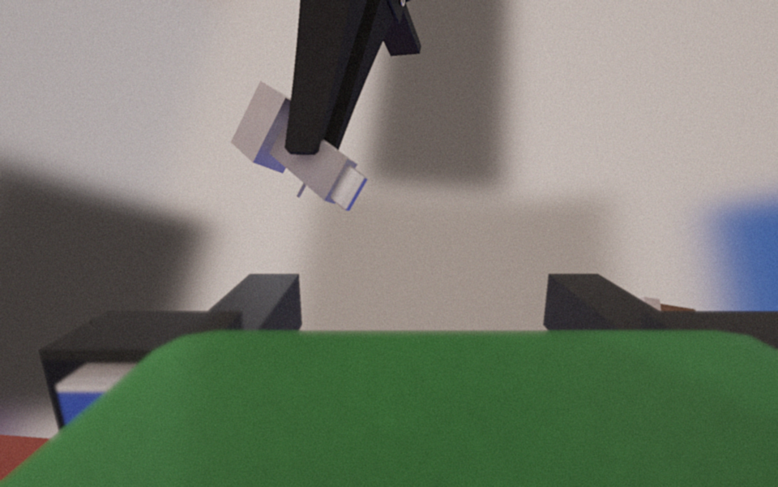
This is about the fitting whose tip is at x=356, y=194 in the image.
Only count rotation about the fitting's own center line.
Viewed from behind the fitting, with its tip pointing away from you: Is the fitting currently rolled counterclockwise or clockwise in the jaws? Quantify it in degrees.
clockwise, 13 degrees
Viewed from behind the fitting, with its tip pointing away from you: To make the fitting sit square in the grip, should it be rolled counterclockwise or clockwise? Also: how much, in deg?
counterclockwise, 13 degrees
